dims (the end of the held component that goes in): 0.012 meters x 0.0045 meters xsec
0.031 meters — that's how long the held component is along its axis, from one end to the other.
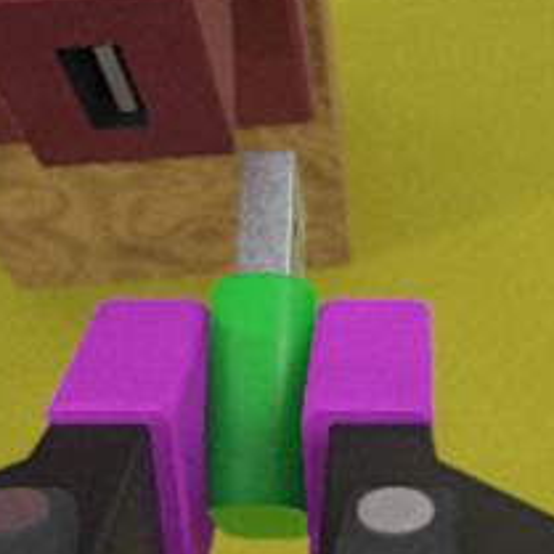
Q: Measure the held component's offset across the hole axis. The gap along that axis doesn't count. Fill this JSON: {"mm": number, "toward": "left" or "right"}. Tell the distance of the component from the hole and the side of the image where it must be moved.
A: {"mm": 14.0, "toward": "left"}

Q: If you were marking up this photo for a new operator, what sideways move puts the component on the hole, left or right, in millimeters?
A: Left, 14.0 mm

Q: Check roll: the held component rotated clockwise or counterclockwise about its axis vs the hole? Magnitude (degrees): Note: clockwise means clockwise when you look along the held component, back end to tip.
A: 0 deg

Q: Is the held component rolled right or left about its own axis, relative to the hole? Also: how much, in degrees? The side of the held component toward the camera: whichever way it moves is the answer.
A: 0 deg

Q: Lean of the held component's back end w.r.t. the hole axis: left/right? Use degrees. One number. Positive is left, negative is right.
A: 4

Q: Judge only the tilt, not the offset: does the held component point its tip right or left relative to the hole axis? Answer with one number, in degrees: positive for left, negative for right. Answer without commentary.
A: -4

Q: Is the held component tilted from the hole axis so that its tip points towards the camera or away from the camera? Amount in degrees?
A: 1 deg towards

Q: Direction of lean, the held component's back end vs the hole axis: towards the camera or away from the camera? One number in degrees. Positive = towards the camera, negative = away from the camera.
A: -1

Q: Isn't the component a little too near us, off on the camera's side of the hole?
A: No
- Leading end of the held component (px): [275, 182]
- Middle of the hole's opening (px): [105, 89]
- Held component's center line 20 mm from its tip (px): [267, 395]
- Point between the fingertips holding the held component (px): [270, 400]
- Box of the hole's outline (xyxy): [52, 43, 152, 130]
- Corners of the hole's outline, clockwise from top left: [52, 48], [119, 43], [152, 126], [93, 130]
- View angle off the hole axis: 59 deg
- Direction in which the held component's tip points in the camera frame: [0.00, -0.95, 0.30]
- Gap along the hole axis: 3.2 mm
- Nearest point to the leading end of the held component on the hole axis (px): [105, 125]
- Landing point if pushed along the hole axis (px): [273, 149]
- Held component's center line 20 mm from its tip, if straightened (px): [285, 394]
